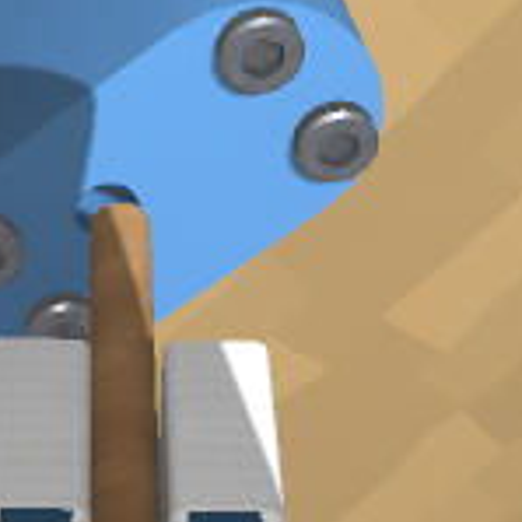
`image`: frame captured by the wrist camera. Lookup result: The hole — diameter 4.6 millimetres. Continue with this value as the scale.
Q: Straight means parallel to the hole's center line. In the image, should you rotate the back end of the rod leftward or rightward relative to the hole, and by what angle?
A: Rightward, 7.3°
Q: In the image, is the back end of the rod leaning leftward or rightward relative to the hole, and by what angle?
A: Leftward, 7.3°
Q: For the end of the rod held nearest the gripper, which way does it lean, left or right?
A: left
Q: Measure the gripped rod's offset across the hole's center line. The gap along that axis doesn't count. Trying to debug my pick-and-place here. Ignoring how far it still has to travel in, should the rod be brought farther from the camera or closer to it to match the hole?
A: Farther
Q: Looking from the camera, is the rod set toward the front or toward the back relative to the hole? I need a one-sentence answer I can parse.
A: It is set toward the front.
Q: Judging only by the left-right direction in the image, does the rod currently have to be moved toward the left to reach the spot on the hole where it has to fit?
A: Yes
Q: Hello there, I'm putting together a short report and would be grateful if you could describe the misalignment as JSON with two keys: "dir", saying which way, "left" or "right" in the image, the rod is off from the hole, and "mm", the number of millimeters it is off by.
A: {"dir": "right", "mm": 1}
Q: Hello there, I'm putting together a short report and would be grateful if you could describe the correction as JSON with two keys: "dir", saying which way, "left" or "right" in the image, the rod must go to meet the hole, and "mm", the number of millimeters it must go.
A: {"dir": "left", "mm": 1}
